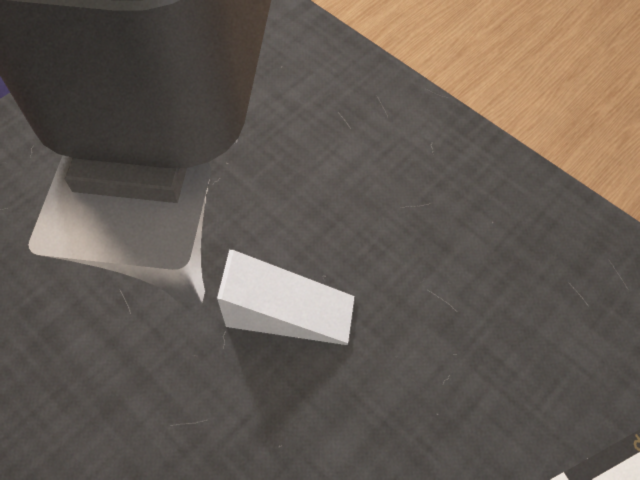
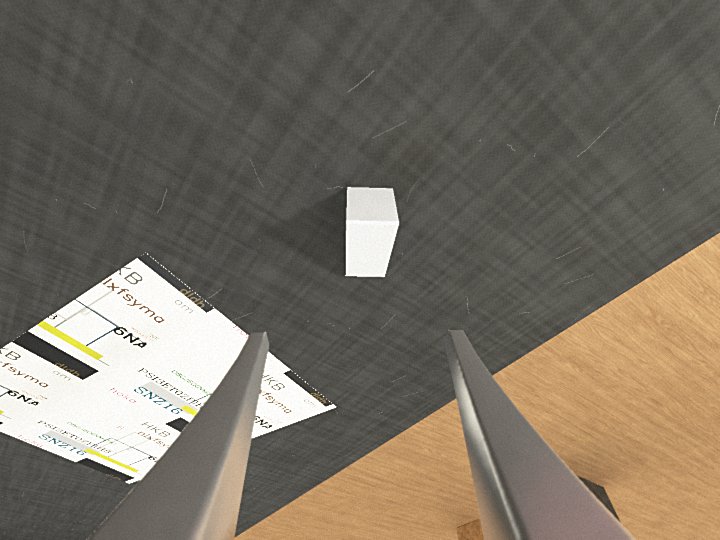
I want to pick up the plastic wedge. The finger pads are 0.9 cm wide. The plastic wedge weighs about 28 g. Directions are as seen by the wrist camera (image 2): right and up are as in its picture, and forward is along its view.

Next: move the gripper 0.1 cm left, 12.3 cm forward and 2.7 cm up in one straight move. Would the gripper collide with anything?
Yes.

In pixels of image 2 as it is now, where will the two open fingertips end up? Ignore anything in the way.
(311, 265) and (402, 264)
